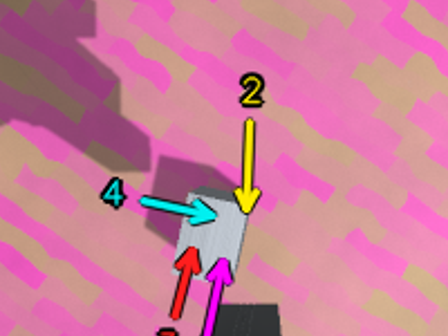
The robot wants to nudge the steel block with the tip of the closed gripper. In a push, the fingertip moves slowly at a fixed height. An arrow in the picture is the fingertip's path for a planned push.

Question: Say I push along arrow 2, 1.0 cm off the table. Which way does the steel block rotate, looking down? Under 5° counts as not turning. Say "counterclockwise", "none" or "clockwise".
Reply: clockwise
